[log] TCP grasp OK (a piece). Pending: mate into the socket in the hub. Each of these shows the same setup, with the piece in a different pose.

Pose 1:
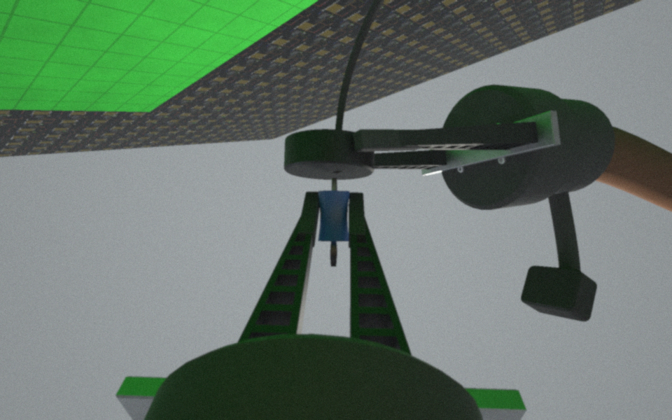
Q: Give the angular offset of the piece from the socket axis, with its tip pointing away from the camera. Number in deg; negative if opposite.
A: -2

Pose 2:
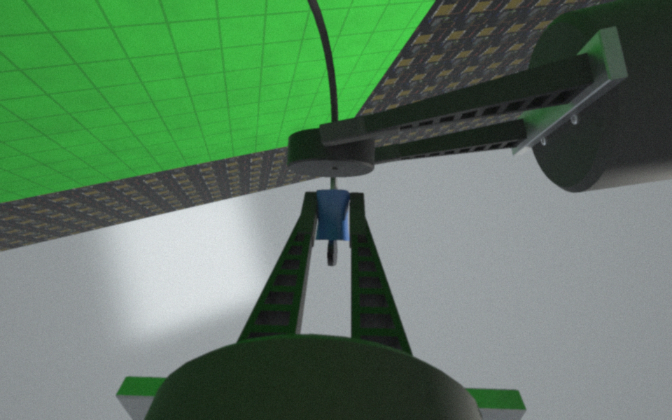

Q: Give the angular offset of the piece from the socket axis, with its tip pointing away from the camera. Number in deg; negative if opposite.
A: 0

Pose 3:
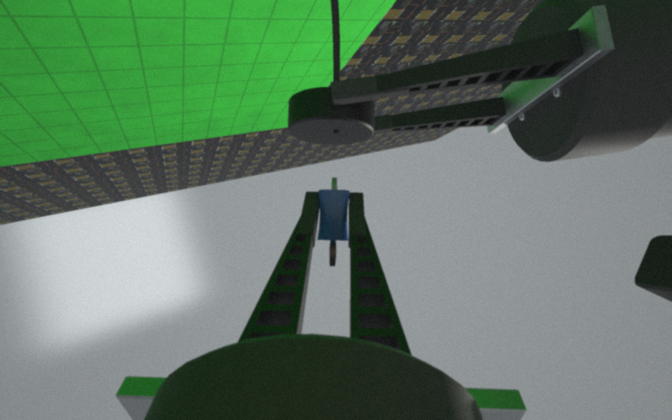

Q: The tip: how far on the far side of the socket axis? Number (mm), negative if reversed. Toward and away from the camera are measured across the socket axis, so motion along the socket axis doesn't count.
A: 0

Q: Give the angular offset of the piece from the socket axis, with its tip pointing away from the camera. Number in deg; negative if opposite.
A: 0

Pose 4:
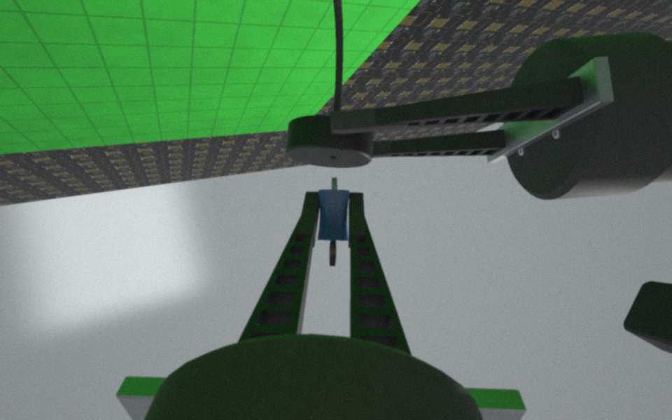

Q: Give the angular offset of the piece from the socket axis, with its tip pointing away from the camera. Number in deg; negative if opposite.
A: 0

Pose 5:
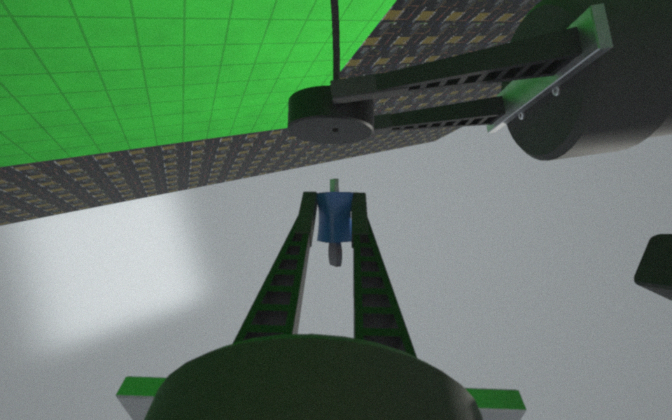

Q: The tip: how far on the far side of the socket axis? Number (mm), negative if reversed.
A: -1

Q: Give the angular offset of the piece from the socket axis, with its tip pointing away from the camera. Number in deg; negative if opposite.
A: -5

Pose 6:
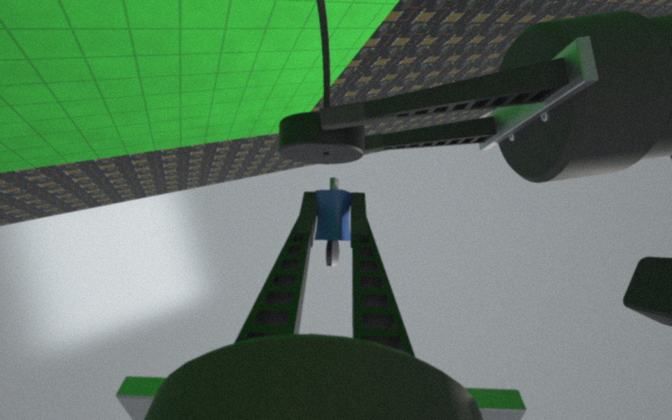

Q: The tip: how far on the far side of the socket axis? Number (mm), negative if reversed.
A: -2

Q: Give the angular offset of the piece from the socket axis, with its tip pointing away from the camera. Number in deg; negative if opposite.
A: 0
